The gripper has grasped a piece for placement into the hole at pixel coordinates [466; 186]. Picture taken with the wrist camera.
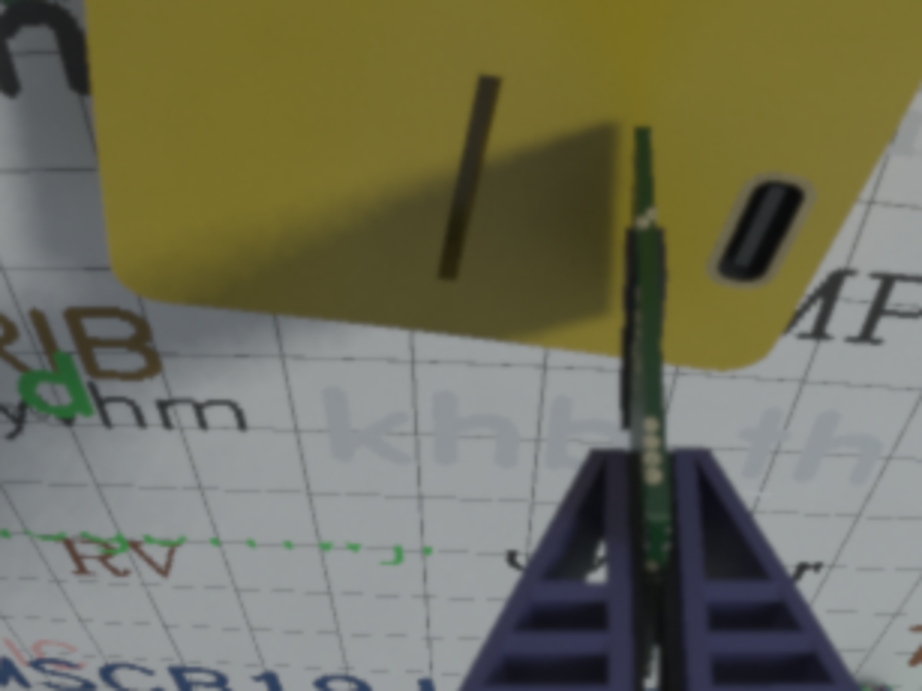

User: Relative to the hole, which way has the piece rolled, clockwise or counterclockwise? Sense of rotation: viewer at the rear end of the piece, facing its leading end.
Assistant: counterclockwise
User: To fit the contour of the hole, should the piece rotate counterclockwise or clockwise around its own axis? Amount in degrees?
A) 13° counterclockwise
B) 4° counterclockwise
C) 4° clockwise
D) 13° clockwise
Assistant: D
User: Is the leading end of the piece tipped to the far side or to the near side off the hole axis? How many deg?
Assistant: 0°
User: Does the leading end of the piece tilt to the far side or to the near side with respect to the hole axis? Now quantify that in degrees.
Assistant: 0°
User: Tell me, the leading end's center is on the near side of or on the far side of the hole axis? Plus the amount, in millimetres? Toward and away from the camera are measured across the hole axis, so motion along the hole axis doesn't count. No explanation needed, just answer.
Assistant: 4.0 mm to the far side
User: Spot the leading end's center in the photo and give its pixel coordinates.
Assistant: [637, 231]
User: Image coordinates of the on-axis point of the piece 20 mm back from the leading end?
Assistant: [643, 390]
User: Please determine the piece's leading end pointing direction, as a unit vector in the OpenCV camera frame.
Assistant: [0.00, -0.87, 0.49]
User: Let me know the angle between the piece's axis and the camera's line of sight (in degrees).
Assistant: 46
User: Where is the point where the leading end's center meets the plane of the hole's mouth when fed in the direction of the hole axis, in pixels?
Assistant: [637, 217]
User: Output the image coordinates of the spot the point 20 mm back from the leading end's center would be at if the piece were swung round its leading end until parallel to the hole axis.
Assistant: [642, 391]
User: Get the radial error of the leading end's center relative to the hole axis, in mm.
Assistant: 17.6
